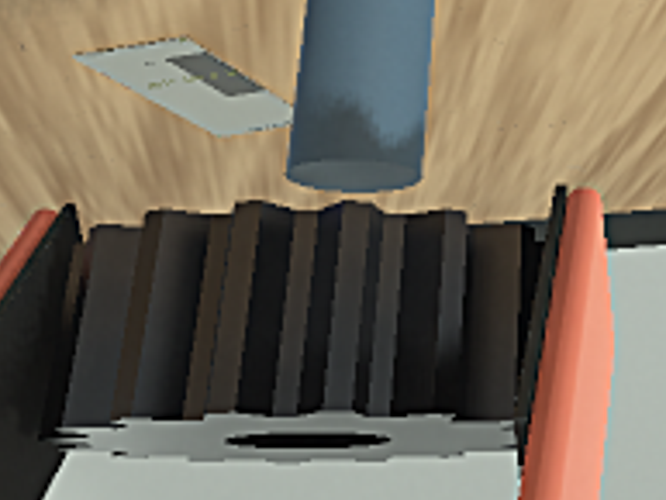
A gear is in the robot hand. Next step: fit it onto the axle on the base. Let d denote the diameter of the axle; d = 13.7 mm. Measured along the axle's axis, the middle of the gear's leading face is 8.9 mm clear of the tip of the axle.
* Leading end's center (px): (328, 255)
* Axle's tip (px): (354, 176)
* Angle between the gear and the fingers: 41°
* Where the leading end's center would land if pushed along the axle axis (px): (338, 159)

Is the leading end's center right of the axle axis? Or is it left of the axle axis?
Left

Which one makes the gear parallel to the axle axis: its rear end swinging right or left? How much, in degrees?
0°

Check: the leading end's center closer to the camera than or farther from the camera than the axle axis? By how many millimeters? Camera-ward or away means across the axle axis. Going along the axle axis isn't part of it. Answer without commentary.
Closer, 7 mm

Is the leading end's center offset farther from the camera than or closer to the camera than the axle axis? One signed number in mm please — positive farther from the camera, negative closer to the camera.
-7
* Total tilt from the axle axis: 0°
